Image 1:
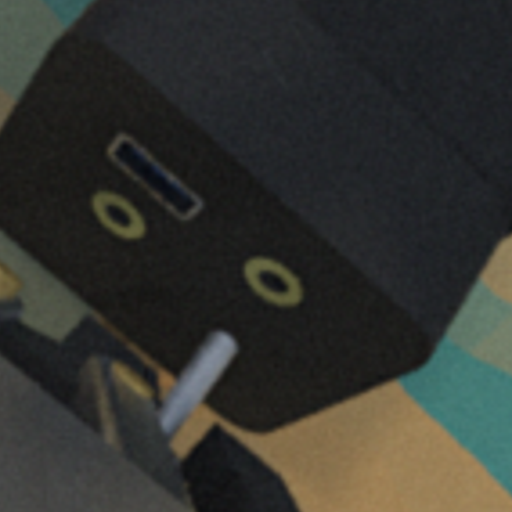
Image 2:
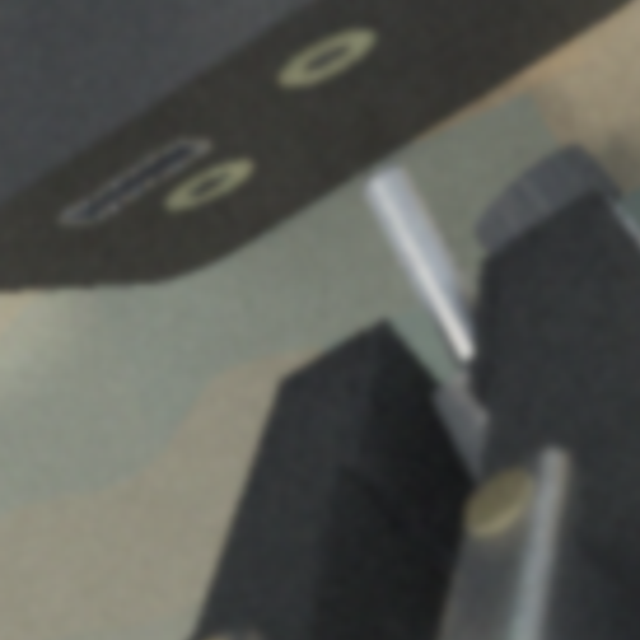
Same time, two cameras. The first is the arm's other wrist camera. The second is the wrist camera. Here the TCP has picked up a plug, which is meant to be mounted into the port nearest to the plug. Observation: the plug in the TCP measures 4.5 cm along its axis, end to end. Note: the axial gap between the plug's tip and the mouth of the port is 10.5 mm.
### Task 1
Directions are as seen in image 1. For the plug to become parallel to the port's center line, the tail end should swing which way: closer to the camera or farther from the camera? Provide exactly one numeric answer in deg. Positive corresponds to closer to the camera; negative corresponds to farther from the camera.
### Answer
2
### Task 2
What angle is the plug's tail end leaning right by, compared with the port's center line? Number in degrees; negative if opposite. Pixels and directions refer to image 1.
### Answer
0
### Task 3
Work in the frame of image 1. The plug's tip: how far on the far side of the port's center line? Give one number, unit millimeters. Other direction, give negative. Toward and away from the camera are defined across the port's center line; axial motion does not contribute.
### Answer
0.7
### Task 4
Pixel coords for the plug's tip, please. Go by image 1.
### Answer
(225, 338)
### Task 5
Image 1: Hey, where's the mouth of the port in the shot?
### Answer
(273, 282)
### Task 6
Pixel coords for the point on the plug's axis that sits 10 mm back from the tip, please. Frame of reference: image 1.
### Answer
(183, 397)
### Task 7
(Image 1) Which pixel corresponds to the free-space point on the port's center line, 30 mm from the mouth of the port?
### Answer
(150, 456)
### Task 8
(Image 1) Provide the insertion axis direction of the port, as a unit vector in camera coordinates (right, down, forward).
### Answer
[0.54, -0.74, 0.40]
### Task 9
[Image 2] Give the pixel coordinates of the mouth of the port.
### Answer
(326, 58)
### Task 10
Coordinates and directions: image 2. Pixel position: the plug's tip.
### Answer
(381, 172)
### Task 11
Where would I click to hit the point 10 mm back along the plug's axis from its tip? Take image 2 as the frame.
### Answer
(437, 279)
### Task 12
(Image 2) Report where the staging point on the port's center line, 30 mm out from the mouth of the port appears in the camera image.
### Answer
(492, 381)
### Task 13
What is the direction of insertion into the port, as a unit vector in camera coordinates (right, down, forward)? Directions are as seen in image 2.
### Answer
[-0.47, -0.85, 0.24]
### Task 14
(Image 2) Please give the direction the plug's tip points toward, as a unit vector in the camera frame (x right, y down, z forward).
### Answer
[-0.48, -0.85, 0.21]
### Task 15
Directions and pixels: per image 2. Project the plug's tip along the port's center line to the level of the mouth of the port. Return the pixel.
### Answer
(324, 63)
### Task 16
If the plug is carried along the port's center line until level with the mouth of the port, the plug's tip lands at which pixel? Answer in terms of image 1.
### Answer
(266, 281)
